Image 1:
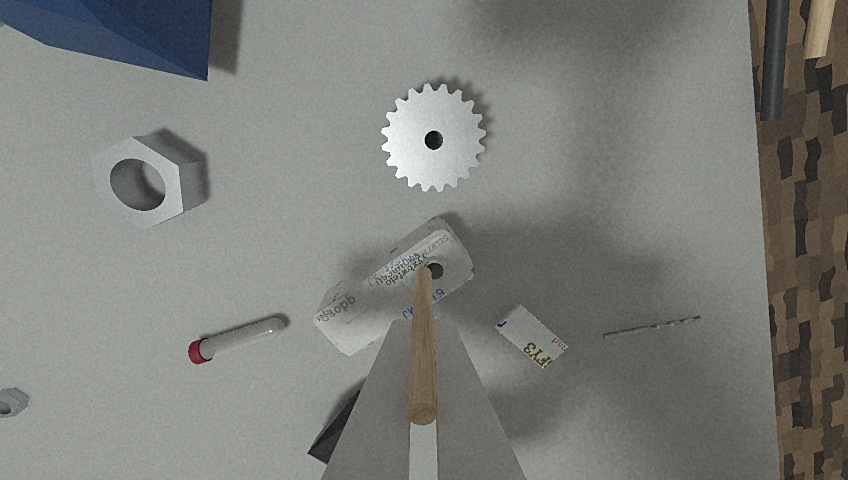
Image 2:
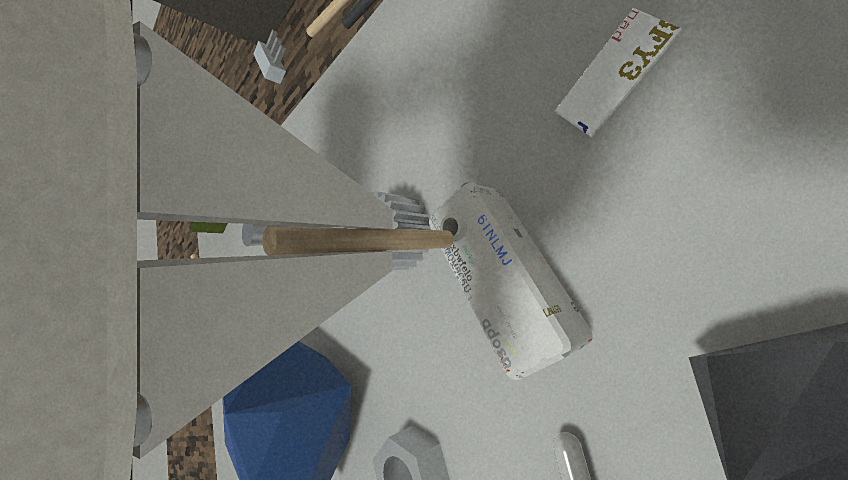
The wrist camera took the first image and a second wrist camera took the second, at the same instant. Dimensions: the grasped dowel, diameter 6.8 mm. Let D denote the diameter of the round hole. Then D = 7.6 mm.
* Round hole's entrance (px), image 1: [434, 271]
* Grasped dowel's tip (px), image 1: [423, 274]
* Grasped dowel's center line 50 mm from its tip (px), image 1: [422, 356]
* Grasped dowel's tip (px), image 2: [446, 239]
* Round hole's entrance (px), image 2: [450, 227]
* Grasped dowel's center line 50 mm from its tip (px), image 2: [337, 240]
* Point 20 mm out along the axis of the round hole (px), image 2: [414, 223]
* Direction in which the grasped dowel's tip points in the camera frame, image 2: [0.64, -0.01, 0.77]
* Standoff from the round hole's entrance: 2.4 mm
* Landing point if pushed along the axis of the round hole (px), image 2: [450, 239]
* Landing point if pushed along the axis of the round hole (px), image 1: [422, 271]

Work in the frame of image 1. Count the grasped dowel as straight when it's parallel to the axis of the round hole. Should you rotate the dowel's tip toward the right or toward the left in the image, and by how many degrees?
Toward the left, 3°

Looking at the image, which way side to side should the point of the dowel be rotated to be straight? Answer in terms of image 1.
Left

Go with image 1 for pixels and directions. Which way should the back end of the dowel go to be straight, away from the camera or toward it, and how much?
Toward the camera, 2 degrees.

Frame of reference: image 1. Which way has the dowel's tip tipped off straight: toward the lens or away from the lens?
Toward the lens, by 2°.

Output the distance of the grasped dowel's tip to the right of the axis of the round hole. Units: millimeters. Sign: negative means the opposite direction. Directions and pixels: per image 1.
-4.7
